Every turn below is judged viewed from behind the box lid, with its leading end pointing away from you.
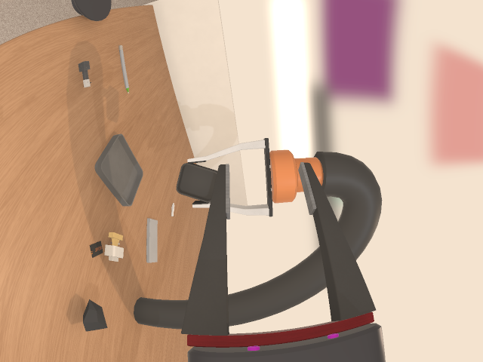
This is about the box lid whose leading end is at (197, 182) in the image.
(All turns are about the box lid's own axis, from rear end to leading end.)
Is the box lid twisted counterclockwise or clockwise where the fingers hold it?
Counterclockwise
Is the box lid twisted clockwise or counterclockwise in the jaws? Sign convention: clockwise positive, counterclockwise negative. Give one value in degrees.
-21
